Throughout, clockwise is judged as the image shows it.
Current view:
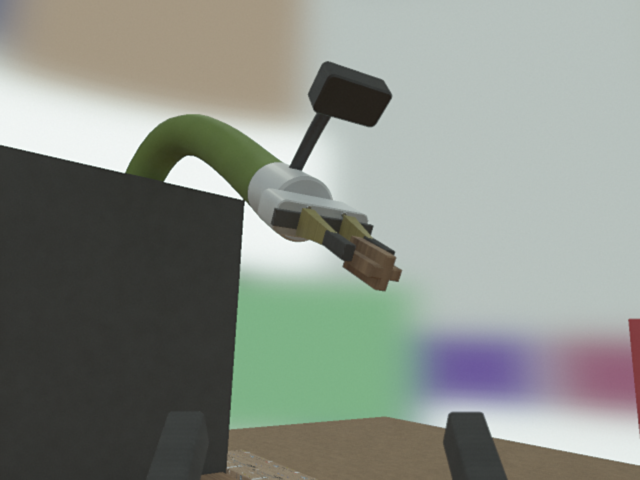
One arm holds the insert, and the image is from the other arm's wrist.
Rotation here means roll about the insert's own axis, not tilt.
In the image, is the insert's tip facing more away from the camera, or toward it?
toward
